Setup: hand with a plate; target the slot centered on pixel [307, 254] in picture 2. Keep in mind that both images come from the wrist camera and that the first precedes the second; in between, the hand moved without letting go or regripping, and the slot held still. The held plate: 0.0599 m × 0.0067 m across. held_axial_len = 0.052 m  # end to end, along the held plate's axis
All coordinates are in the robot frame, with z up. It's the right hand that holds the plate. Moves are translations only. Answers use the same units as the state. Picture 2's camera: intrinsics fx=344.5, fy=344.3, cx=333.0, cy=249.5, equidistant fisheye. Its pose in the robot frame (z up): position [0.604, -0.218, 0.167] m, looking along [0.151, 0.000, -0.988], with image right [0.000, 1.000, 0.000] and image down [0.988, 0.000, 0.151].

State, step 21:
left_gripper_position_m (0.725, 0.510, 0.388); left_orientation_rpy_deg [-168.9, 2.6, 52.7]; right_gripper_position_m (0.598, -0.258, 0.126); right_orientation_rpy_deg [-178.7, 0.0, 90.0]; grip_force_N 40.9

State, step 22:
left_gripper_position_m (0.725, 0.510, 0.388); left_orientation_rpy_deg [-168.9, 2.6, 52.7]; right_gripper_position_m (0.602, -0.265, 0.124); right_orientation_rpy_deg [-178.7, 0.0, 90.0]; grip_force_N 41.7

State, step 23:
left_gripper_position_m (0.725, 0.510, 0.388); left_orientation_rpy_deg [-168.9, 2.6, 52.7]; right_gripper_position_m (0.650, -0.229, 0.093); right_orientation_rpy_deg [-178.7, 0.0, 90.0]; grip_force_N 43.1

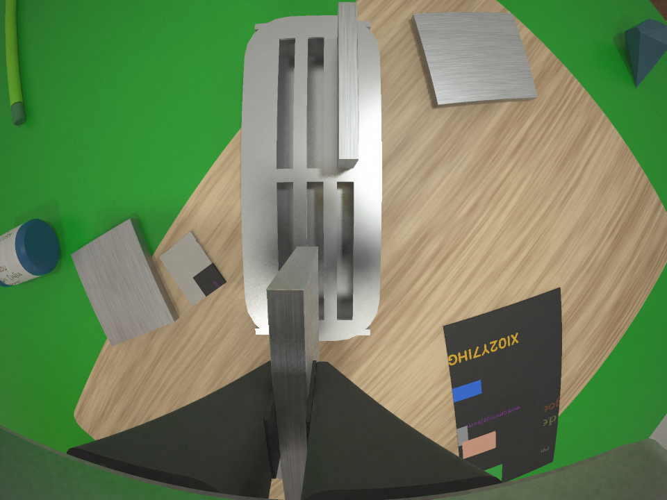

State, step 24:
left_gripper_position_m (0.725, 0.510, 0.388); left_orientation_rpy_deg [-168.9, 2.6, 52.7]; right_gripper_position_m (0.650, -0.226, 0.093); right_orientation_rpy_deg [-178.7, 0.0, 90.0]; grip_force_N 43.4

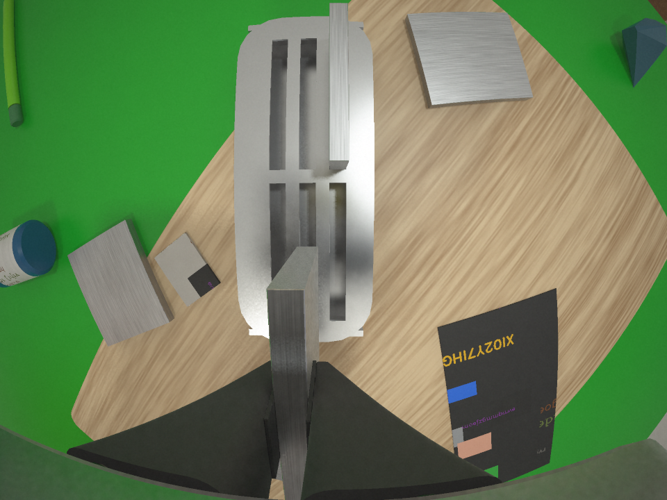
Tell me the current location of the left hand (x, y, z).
(0.725, 0.510, 0.388)

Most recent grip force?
43.4 N

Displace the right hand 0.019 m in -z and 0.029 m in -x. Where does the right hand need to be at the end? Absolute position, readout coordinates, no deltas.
(0.621, -0.226, 0.074)
